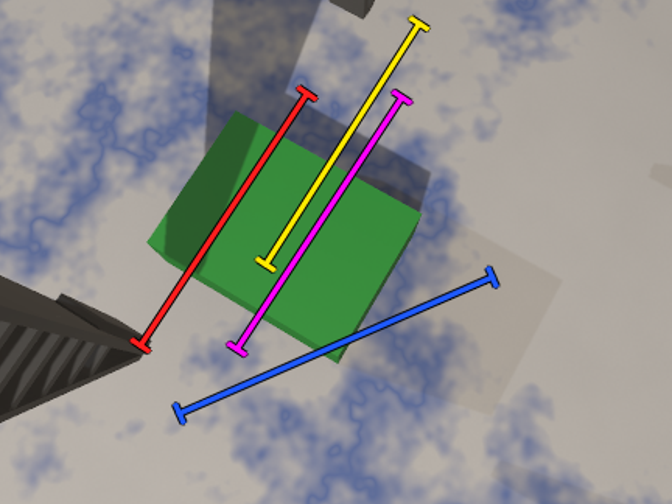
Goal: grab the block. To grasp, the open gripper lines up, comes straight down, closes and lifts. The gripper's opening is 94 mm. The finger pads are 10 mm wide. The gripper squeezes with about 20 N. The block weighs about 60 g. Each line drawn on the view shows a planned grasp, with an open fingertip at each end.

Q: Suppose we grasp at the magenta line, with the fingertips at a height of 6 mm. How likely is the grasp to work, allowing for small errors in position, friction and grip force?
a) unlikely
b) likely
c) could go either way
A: b
